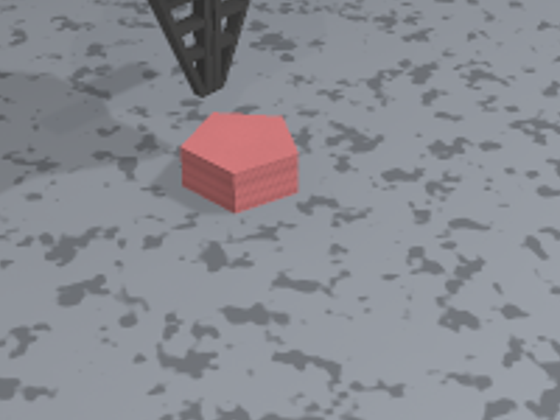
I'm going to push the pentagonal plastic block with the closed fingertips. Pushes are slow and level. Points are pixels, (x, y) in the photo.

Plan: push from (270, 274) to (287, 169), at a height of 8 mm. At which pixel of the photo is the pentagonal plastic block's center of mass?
(242, 159)

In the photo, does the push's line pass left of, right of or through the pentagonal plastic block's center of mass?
Right of it

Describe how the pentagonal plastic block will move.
It slides, and turns counterclockwise by about 20° (seen from above).
